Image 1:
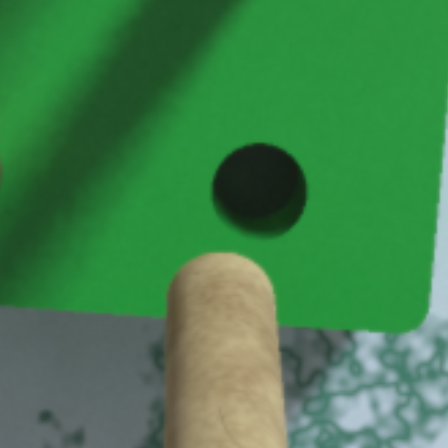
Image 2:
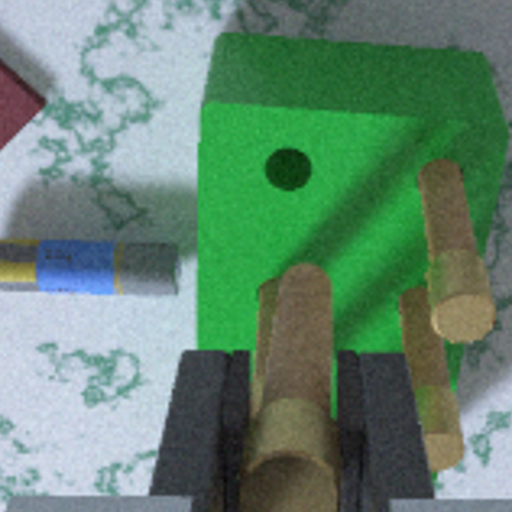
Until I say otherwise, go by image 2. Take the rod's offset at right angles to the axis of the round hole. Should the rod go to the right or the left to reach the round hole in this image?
The left
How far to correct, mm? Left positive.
4.2 mm
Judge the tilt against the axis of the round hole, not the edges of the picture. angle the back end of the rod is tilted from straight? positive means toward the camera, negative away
+17°
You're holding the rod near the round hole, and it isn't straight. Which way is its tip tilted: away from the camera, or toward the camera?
away
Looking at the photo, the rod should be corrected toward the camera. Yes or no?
No
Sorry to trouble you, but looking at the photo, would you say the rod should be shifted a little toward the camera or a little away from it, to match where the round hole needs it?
away
